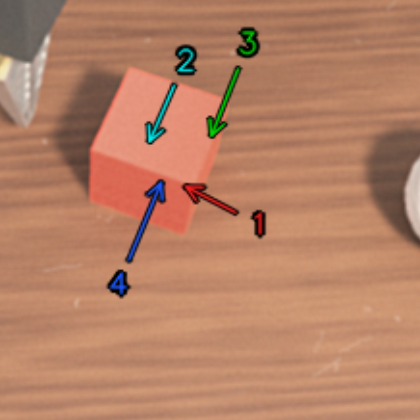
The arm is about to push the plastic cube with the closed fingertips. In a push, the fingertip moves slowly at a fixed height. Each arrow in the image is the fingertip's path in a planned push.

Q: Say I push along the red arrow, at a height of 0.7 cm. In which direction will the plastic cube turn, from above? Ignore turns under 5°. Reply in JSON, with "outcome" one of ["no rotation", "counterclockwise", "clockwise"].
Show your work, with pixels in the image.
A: The push goes from (235, 212) to (186, 186).
In the image, it goes mostly left.
The center of mass is at (157, 152). Projected to the push's height, it's at (154, 171).
The push's line passes through the center of mass.
Pushing left, through the center of mass, slides it with almost no turn.
Answer: {"outcome": "no rotation"}
